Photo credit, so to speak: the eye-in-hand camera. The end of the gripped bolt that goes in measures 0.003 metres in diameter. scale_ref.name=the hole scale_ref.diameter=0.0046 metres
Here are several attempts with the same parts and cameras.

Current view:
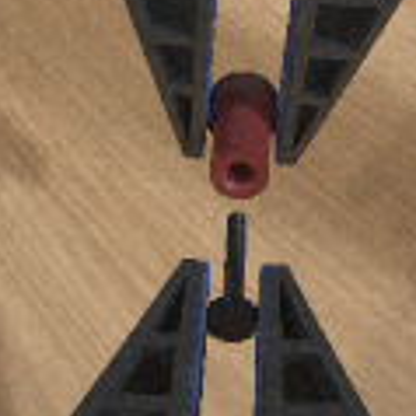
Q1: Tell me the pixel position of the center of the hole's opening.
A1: x=239, y=176

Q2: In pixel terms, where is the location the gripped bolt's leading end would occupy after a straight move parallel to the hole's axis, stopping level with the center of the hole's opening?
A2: x=239, y=179

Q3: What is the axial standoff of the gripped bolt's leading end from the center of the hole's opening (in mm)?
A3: 9

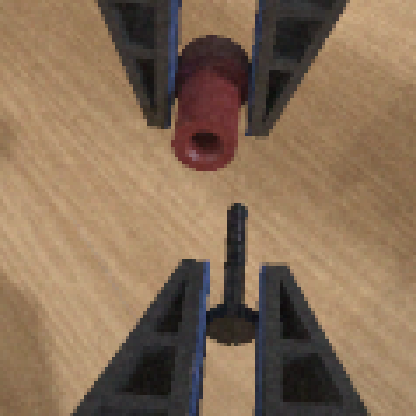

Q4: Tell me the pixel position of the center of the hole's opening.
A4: x=204, y=146

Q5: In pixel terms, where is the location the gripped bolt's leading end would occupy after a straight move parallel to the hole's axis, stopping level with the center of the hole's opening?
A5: x=238, y=190

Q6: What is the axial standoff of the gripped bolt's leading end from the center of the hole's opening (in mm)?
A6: 4

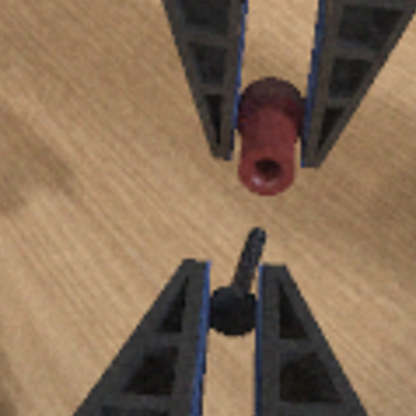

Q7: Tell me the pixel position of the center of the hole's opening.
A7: x=266, y=172

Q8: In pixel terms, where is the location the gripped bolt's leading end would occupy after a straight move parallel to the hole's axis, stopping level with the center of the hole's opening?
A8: x=262, y=180

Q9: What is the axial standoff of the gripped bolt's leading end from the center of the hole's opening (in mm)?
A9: 15

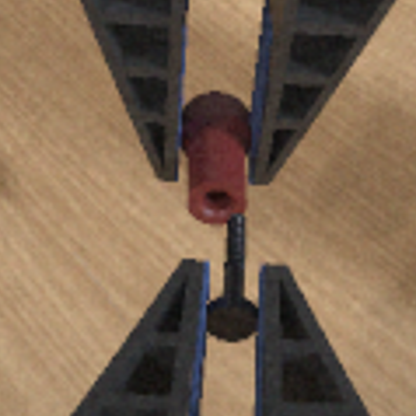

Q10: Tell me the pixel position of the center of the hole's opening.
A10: x=216, y=203

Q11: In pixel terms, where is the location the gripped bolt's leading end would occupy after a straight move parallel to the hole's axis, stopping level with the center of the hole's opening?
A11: x=236, y=191

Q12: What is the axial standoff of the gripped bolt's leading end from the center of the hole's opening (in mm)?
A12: 7

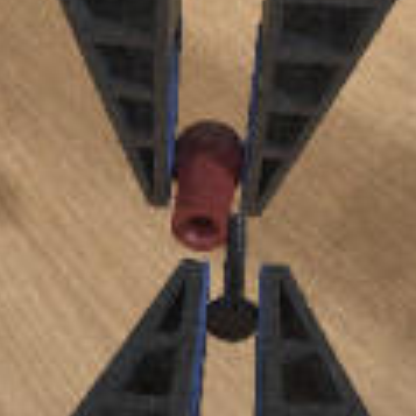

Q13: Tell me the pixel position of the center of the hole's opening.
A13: x=200, y=229

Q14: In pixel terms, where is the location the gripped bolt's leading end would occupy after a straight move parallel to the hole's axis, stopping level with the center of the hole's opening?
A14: x=238, y=203

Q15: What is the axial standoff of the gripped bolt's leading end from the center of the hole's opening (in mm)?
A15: 4

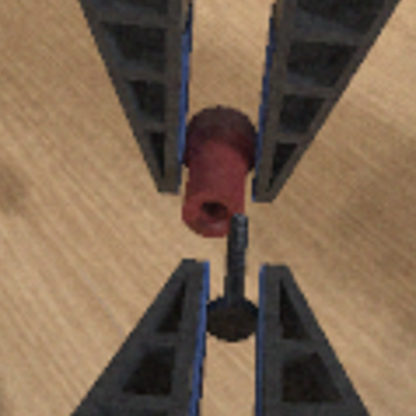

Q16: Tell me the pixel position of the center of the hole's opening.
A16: x=212, y=215

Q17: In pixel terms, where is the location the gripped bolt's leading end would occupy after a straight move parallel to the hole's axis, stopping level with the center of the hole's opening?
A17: x=240, y=207

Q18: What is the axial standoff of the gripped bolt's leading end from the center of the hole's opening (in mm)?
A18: 3

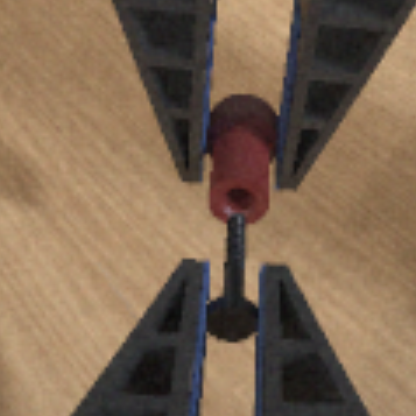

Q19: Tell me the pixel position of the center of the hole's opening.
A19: x=238, y=202

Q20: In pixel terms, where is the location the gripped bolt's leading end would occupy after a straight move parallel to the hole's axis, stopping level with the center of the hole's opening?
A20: x=238, y=202

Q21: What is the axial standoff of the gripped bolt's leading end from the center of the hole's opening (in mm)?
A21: 4

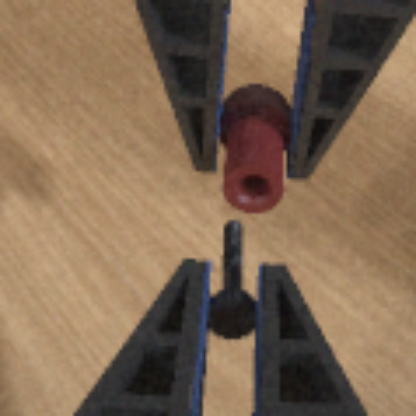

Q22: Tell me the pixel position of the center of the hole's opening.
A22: x=253, y=189

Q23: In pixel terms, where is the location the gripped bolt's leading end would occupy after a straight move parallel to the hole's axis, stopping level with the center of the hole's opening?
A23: x=235, y=201

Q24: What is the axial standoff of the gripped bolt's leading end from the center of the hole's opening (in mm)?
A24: 7
